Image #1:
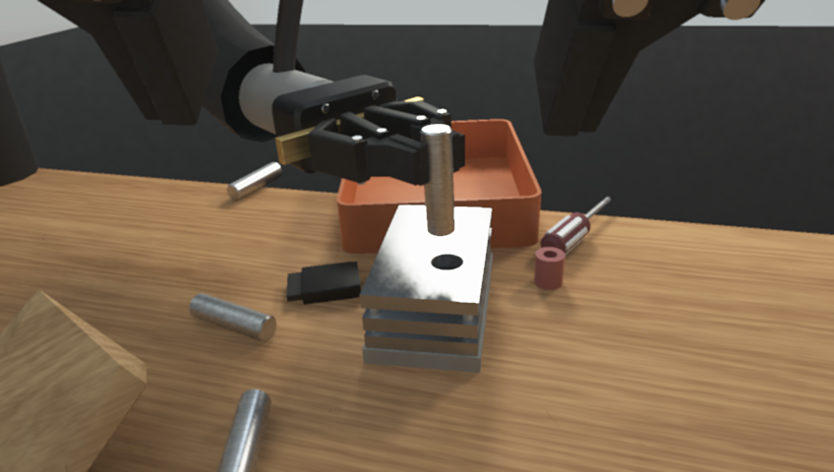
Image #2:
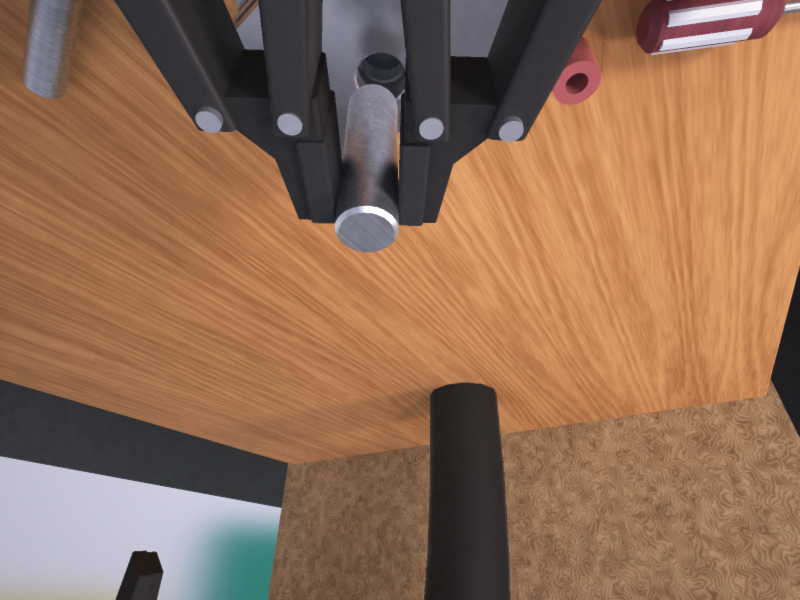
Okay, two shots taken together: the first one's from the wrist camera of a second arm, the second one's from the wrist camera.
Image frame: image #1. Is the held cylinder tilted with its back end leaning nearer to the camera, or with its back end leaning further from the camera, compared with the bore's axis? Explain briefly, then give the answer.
Tip at (441, 231)
50 mm back along its center line: (436, 138)
If it were straight, that would be at (438, 139)
The difference has a component of 1.9 px further from the camera
At about 0.71 px/mm, that's 1.9 / 0.71 = 2.7 mm
Its back end leans asin(2.7 / 50) = 3° that way, so its tip points nearer to the camera
Answer: Further
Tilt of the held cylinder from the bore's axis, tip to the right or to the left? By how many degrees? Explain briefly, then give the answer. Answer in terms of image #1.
Tip at (441, 231)
50 mm back along its center line: (436, 138)
If it were straight, that would be at (438, 139)
The difference has a component of 2.1 px to the left
At about 2.08 px/mm, that's 2.1 / 2.08 = 1.0 mm
Its back end leans asin(1.0 / 50) = 1° that way, so its tip points to the right
Answer: Right, 1°
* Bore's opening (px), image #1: (447, 261)
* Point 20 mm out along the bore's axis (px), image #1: (446, 228)
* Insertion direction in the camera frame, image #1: [0.04, 0.88, 0.48]
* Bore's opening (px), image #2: (381, 79)
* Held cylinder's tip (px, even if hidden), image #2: (373, 106)
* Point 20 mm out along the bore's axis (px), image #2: (379, 115)
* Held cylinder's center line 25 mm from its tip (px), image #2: (370, 155)
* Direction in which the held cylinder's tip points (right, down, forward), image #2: [-0.01, -0.81, 0.59]
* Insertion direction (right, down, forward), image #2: [0.01, -0.84, 0.55]
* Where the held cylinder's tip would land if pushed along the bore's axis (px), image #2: (375, 73)
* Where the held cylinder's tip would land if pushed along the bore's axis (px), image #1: (442, 261)
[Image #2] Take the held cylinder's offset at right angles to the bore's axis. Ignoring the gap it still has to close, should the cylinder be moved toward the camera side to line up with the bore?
No
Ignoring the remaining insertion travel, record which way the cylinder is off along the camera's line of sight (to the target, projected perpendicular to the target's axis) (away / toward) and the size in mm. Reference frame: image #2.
Toward, 1.7 mm
